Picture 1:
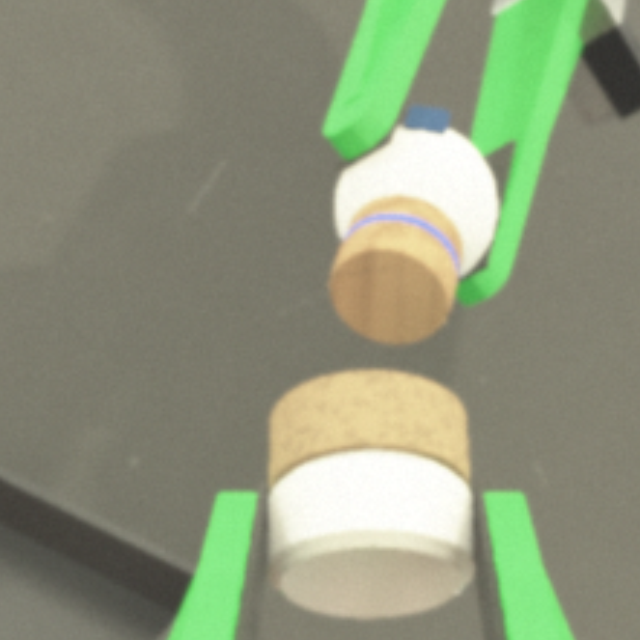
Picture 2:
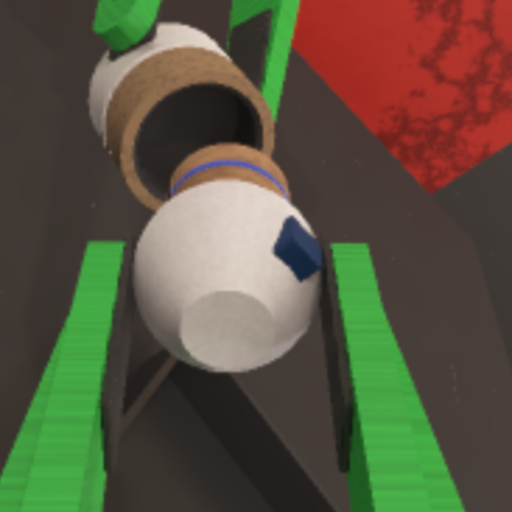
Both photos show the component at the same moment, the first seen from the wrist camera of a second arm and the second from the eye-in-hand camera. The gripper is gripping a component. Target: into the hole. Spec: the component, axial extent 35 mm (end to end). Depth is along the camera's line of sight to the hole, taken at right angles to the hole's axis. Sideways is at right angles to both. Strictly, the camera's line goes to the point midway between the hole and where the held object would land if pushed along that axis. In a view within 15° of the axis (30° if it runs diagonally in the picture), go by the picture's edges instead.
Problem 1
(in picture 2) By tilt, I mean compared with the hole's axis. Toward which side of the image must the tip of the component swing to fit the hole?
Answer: Left

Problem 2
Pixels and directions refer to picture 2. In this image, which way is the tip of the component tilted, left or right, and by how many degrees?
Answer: Right, 16 degrees

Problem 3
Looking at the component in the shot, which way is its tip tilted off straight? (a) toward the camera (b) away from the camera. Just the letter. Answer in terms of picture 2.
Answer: b

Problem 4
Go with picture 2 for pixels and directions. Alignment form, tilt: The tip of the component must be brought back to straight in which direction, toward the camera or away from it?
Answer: The tip must be brought back 11° toward the camera.

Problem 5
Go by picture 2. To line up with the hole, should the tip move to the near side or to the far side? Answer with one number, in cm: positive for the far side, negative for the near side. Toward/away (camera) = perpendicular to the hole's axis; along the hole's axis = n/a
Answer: 0.32

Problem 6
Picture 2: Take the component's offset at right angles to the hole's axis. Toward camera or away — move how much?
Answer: 3.2 mm away from the camera.
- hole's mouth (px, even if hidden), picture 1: (368, 424)
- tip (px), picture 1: (388, 298)
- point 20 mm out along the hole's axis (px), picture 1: (366, 305)
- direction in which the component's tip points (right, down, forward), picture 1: [-0.20, 0.74, -0.64]
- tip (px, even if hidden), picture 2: (228, 196)
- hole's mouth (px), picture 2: (199, 146)
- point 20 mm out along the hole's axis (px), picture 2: (239, 202)
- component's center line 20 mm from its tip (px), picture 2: (227, 266)
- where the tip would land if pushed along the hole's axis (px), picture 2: (185, 136)
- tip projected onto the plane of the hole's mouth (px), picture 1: (392, 425)

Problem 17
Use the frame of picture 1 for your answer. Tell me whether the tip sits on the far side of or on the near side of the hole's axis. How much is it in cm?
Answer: 0.05 cm to the far side

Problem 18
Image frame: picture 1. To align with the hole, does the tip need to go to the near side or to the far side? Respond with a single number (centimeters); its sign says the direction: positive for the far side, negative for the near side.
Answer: -0.05
